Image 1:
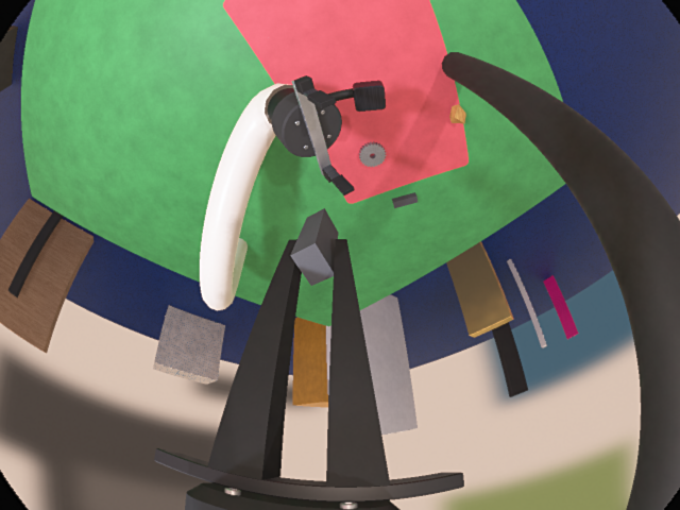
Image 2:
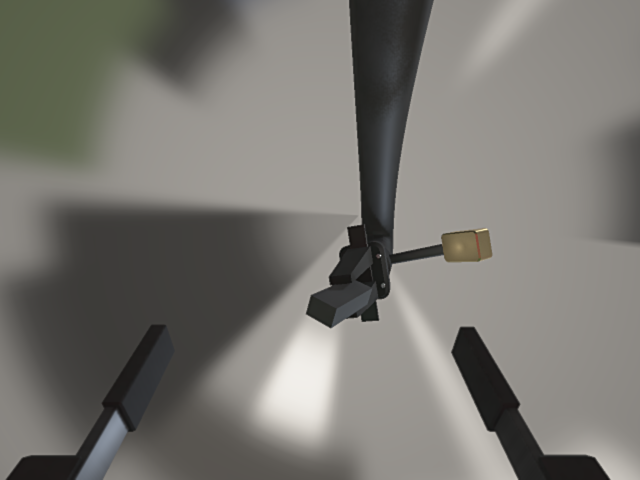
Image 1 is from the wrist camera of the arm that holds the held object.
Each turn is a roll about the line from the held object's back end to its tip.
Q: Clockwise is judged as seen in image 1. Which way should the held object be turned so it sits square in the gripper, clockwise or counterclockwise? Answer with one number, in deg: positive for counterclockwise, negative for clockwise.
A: -27

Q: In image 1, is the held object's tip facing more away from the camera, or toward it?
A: away
